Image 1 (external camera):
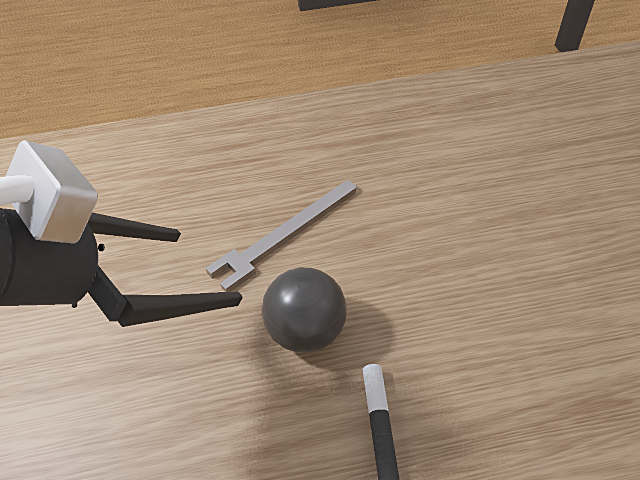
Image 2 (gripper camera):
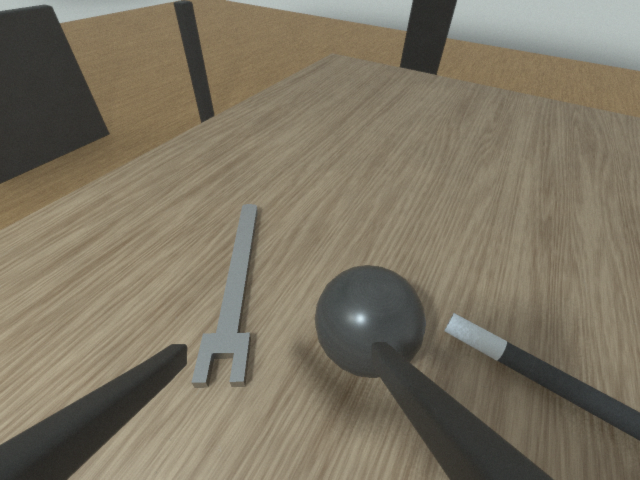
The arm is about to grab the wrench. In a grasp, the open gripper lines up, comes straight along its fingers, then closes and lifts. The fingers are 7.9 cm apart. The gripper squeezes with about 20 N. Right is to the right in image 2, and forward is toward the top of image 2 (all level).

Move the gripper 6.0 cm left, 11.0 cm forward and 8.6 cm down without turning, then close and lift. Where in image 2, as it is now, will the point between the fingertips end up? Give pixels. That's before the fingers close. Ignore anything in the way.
[226, 274]

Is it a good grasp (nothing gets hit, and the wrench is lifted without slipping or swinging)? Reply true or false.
true

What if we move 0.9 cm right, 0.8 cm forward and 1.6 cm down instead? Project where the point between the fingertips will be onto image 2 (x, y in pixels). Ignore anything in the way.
[302, 354]

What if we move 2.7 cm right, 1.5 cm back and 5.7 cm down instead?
[334, 432]
